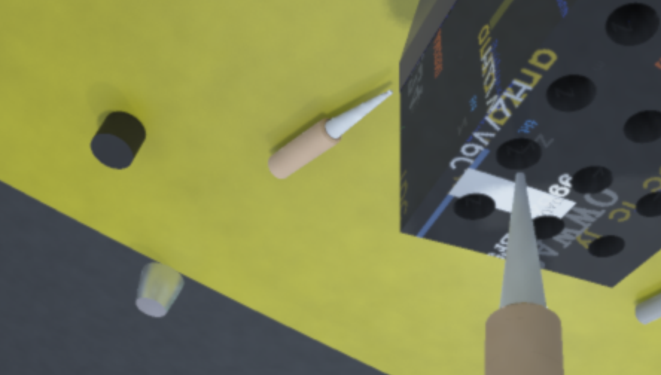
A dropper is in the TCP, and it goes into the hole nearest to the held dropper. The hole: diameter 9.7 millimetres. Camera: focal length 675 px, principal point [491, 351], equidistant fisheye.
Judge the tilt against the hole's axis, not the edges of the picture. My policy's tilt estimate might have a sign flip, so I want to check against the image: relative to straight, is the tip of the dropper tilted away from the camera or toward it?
The tip is tilted away from the camera.

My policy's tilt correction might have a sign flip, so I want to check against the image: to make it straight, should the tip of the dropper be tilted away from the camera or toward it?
The tip should be tilted toward the camera.

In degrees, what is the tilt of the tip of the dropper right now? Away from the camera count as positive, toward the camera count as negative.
+6°

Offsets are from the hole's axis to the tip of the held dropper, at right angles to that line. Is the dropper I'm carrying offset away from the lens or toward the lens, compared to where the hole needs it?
It's offset away from the lens.

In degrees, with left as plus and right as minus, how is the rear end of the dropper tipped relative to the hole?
+5°

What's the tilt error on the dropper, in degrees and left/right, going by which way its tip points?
5° right

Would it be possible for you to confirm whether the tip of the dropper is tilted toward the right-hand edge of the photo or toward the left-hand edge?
It is tilted toward the right-hand edge.
